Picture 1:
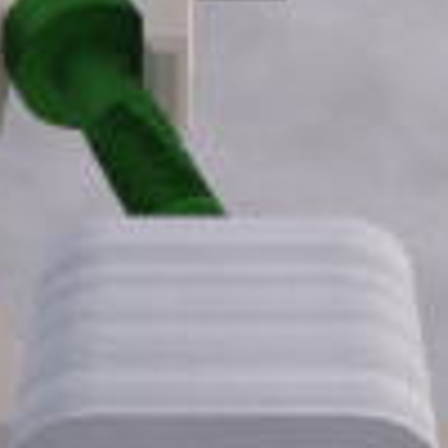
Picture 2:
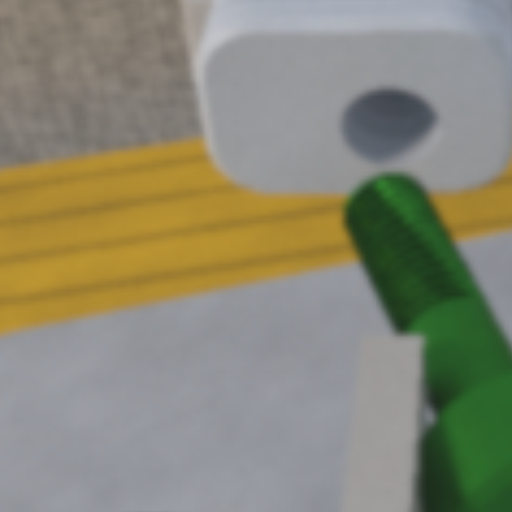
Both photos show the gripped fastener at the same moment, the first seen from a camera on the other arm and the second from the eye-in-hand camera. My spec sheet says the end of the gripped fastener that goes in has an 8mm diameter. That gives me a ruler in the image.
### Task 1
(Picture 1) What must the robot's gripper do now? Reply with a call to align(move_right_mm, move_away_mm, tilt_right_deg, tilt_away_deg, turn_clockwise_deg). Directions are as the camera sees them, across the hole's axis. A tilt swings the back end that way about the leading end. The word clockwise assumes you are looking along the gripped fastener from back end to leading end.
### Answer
align(0.2, 0.2, 22, 0, 0)
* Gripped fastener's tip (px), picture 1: [188, 235]
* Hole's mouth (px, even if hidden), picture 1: [188, 326]
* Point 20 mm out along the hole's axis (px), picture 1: [192, 179]
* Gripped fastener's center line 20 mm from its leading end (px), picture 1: [116, 115]
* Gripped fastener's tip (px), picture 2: [383, 205]
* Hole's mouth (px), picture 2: [390, 128]
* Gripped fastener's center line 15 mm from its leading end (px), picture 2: [440, 316]
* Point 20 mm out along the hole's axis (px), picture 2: [374, 274]
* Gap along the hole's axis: 11 mm
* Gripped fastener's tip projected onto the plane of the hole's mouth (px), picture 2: [392, 126]
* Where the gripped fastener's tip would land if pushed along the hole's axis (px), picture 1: [186, 323]
